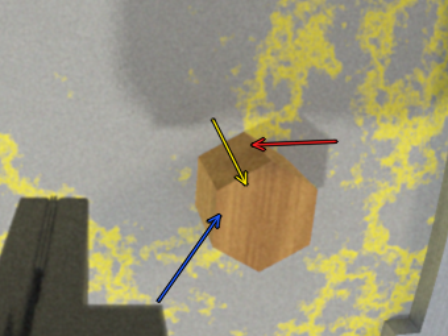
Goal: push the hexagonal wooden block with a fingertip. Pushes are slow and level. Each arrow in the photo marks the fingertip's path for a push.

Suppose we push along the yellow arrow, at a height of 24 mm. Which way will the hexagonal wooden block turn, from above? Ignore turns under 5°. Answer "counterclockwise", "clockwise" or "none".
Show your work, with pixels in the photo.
The push goes from (213, 119) to (245, 183).
In the photo, it goes mostly down.
The center of mass is at (251, 198). Projected to the push's height, it's at (255, 203).
The push's line passes through the center of mass.
Pushing down, through the center of mass, slides it with almost no turn.
Answer: none
